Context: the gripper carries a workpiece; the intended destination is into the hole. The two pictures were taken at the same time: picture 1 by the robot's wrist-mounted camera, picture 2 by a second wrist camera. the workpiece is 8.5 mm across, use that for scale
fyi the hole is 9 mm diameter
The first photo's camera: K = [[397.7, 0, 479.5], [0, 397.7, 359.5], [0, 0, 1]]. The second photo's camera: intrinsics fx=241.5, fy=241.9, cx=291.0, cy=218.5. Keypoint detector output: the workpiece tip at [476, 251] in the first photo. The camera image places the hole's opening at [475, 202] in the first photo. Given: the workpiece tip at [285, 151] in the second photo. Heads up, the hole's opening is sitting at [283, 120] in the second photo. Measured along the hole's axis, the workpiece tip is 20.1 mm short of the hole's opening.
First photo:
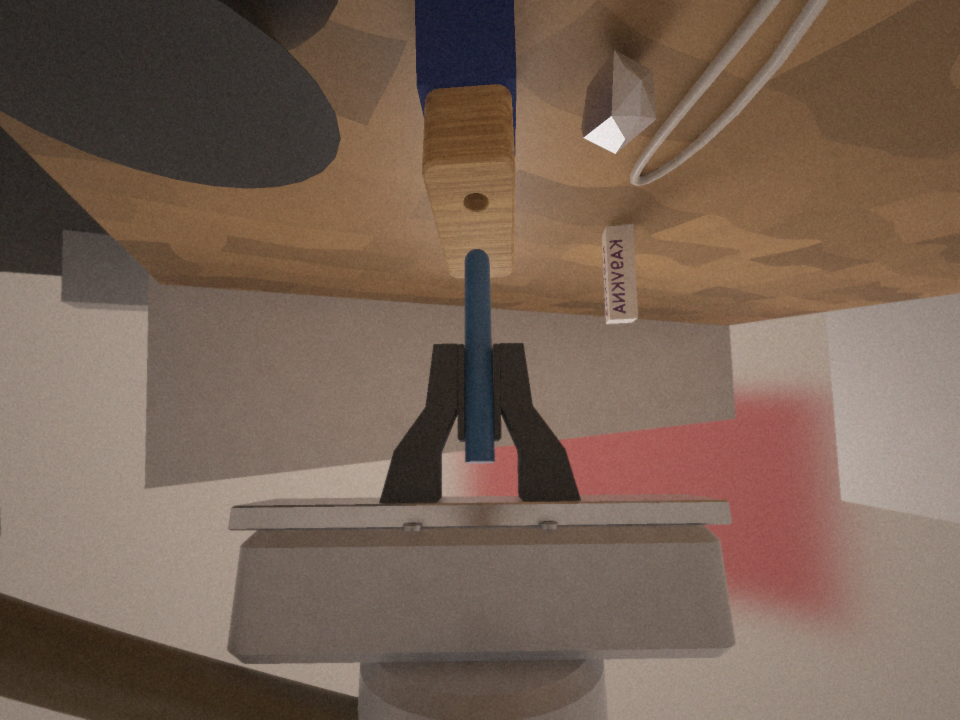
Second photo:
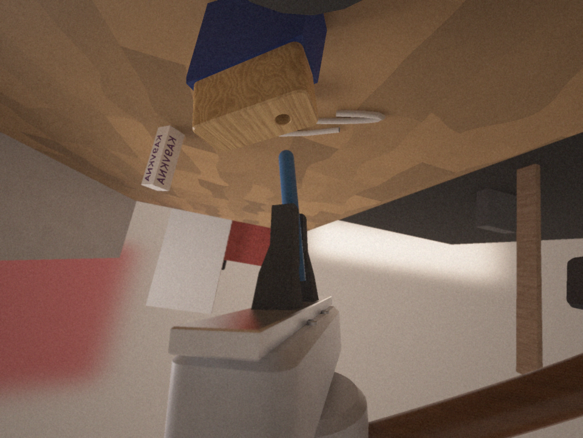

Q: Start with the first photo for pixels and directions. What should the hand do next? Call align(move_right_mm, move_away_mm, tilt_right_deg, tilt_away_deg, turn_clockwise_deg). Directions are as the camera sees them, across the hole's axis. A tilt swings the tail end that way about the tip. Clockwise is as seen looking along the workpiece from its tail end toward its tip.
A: align(-0.2, 0.0, 0, 0, 0)
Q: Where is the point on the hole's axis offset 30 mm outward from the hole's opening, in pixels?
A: [476, 276]
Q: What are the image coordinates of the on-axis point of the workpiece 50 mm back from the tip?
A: [479, 393]
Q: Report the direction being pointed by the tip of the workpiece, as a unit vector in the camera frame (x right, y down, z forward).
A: [-0.02, -0.95, 0.32]
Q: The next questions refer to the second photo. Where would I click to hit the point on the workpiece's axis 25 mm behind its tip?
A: [289, 193]
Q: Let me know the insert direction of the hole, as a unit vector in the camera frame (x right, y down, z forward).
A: [-0.08, -0.96, 0.27]
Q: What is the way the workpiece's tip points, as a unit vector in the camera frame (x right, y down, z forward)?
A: [-0.08, -0.96, 0.27]
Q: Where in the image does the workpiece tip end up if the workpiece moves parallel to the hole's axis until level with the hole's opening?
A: [283, 120]
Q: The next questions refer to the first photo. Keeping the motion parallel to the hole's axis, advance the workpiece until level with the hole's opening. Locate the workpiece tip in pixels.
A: [476, 202]
